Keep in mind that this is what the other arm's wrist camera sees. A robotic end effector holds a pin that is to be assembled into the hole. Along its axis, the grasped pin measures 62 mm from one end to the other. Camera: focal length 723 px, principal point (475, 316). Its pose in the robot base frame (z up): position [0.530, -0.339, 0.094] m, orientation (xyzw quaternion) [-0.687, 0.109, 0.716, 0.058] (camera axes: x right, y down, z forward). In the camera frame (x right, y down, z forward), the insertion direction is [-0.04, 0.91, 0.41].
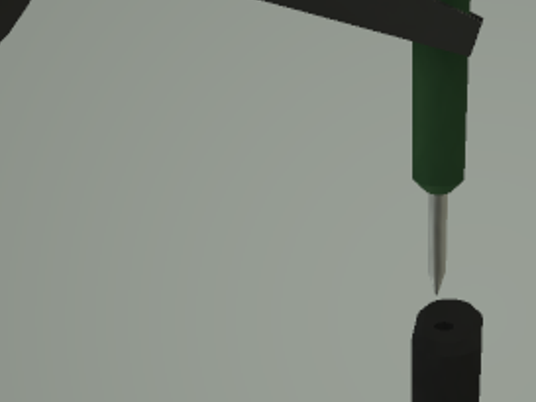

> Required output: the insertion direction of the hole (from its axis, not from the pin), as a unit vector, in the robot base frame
[-0.61, -0.79, 0.12]
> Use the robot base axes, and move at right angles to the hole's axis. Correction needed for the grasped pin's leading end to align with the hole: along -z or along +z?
-z
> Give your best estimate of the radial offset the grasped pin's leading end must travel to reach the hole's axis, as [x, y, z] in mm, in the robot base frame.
[-0.8, 0.4, -1.4]
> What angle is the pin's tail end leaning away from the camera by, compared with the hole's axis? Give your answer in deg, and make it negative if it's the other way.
-4
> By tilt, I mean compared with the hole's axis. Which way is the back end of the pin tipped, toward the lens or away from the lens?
Toward the lens
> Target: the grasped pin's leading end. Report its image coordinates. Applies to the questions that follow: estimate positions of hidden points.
(436, 294)
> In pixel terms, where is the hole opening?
(444, 326)
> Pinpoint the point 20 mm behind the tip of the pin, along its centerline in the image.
(438, 180)
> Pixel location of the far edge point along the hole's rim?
(444, 322)
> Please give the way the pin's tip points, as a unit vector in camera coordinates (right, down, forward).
[-0.04, 0.88, 0.48]
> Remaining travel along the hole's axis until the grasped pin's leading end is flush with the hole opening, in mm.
6.2 mm
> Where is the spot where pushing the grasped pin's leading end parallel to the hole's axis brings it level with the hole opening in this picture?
(435, 328)
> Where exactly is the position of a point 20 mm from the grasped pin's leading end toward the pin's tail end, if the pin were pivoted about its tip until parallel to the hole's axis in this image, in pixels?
(438, 177)
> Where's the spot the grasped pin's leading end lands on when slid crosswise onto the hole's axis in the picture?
(445, 293)
